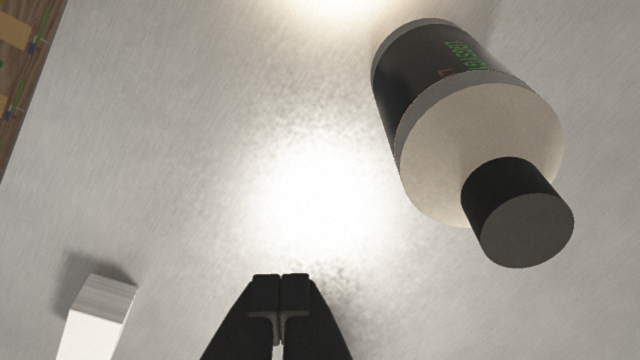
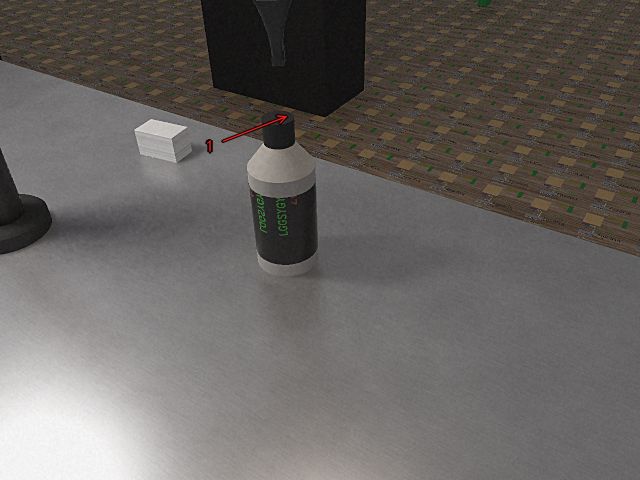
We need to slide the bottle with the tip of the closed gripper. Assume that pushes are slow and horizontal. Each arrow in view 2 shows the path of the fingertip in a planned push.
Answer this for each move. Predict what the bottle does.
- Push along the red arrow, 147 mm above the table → It starts to tip over.
